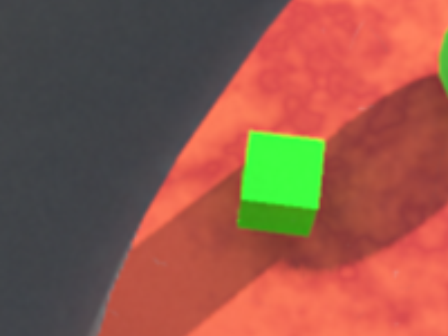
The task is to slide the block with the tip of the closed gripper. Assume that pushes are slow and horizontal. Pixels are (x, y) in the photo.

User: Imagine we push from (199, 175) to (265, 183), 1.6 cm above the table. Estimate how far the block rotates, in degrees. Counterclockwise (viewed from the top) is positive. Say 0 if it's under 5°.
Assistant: 0
